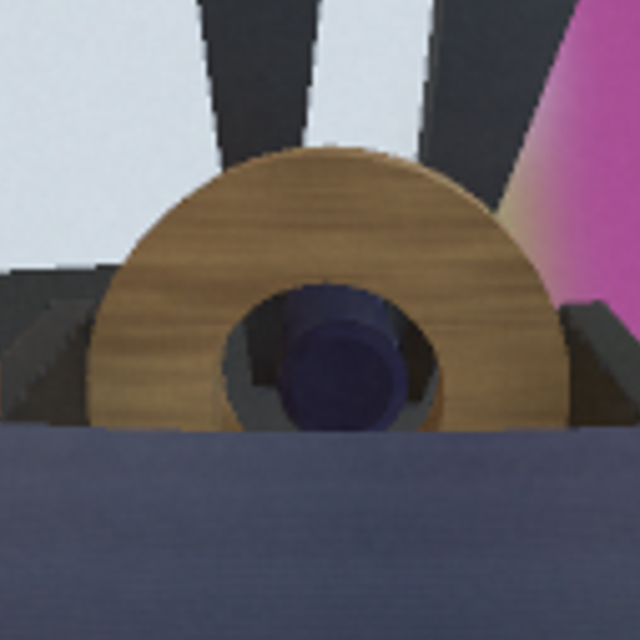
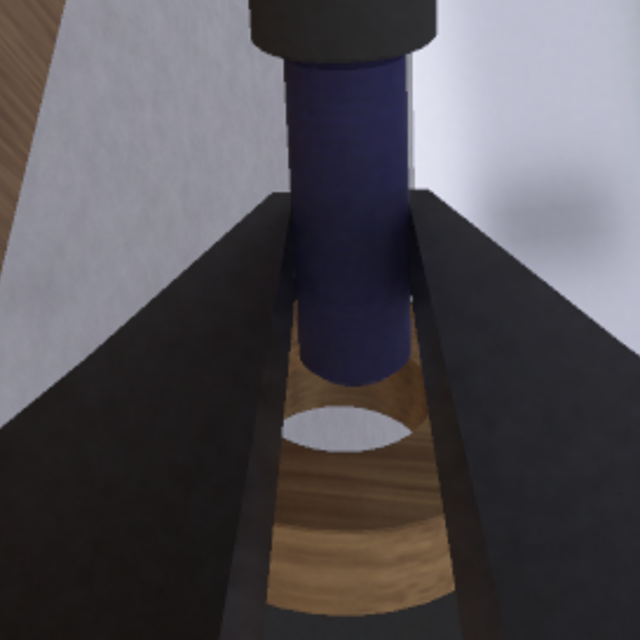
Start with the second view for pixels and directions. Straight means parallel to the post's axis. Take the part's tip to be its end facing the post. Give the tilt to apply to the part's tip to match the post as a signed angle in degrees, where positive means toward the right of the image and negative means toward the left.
-3°

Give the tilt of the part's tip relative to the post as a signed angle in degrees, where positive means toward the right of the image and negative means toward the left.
+3°

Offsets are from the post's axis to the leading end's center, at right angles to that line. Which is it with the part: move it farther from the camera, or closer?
Move it farther from the camera, 2.6 mm.

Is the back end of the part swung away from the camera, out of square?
Yes

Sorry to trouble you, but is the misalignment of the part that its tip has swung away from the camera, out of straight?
No

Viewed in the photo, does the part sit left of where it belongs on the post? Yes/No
Yes

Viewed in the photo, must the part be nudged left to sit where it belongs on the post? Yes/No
No

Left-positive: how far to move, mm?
-2.0 mm
